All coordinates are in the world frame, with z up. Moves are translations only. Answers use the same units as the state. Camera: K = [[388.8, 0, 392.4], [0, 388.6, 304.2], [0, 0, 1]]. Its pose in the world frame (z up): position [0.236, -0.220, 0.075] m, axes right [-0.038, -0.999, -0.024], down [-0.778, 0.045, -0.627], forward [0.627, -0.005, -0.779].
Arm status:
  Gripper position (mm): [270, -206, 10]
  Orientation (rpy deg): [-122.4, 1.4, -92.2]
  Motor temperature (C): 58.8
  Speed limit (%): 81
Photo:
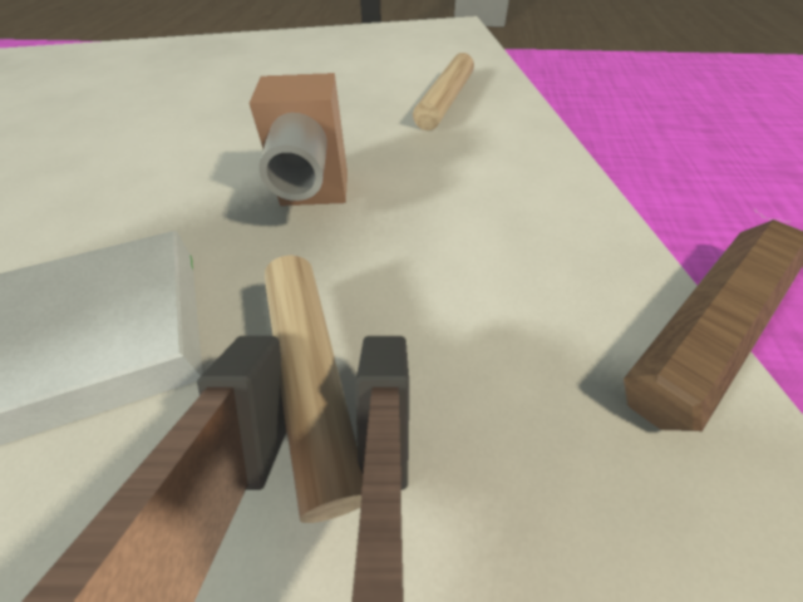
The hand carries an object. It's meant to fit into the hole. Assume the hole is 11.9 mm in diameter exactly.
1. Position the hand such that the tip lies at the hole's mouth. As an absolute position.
[294, -206, 20]
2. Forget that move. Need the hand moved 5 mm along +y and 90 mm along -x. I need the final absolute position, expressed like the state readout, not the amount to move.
[180, -201, 10]
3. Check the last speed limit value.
81%
